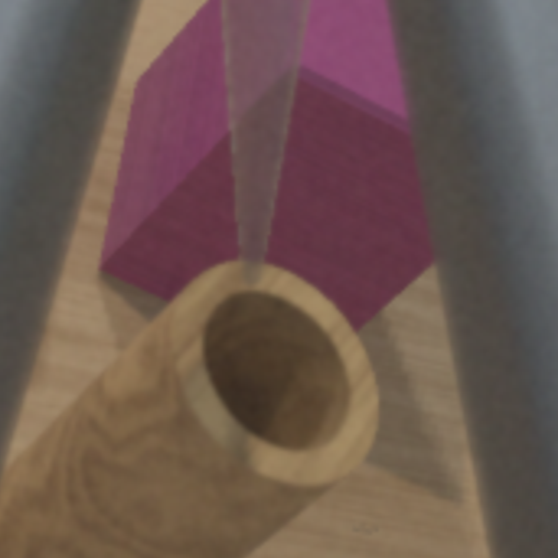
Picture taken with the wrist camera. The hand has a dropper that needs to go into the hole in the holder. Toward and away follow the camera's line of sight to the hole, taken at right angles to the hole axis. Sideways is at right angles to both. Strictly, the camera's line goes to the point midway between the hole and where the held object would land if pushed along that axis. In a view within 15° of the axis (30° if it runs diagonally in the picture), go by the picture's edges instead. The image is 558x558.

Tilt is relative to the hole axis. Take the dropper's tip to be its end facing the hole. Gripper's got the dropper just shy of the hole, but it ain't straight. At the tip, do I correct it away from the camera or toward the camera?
Toward
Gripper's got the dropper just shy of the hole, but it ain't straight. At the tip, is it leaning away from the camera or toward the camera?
Away
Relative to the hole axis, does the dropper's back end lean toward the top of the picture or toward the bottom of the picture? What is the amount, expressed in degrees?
up, 24°
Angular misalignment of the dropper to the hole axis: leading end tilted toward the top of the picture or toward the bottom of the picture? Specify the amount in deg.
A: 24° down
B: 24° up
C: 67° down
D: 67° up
A
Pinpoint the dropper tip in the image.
(251, 278)
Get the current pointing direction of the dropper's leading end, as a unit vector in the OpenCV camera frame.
[-0.04, 0.76, 0.65]
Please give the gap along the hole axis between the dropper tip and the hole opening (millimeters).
5.3 mm
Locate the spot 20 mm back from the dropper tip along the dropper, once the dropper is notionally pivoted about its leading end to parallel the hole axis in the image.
(363, 170)
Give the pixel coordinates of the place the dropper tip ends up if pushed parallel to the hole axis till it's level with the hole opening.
(223, 305)
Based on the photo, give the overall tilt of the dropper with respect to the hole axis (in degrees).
29°
